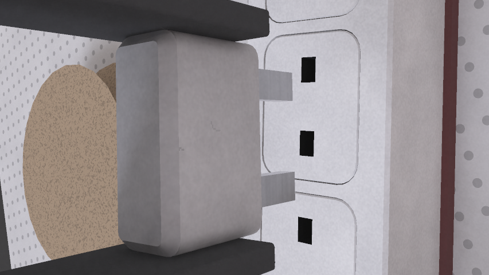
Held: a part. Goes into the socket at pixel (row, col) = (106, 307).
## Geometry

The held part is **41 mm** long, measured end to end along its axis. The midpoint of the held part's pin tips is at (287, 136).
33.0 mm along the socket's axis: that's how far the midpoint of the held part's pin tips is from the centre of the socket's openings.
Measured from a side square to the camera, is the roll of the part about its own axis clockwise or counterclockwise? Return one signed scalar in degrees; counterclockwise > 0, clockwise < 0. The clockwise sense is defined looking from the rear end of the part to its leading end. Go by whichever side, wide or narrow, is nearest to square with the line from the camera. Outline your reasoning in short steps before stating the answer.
Across its leading end, its midline runs from (286, 73) to (289, 199)
Square to the camera, that would run from (284, 73) to (290, 199)
So it's rolled about 2° clockwise
Final answer: -2
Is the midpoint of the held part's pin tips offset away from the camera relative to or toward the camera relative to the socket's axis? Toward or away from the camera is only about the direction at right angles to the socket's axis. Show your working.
Leading end at (287, 136), socket at (307, 106)
Gap along the axis ≈ 33.0 mm
Pushed straight in, it lands at (363, 133)
Its miss has a component of 55.6 px toward the camera
Scale that way ≈ 2.92 px/mm
Offset = 55.6 / 2.92 = 19.0 mm
Final answer: toward
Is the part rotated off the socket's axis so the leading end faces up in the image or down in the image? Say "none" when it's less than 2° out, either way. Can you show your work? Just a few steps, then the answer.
Leading end at (287, 136)
30 mm back along its center line: (188, 140)
If it were straight, that would be at (183, 140)
The difference has a component of 0.1 px up in the image
At about 5.57 px/mm, that's 0.1 / 5.57 = 0.0 mm
Its rear end leans asin(0.0 / 30) = 0° that way
Final answer: none
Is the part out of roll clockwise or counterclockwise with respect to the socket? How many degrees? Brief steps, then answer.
Across its leading end, its midline runs from (286, 73) to (289, 199)
Matched to the socket, that would run from (289, 73) to (286, 199)
So it's rolled about 3° counterclockwise
Final answer: counterclockwise, 3°
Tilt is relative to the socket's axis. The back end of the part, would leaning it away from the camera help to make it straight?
Yes
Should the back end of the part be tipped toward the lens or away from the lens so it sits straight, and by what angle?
Away from the lens, 3°
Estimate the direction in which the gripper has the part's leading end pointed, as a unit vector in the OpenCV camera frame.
[0.60, 0.01, 0.80]
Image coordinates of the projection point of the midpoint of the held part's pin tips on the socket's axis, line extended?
(228, 104)
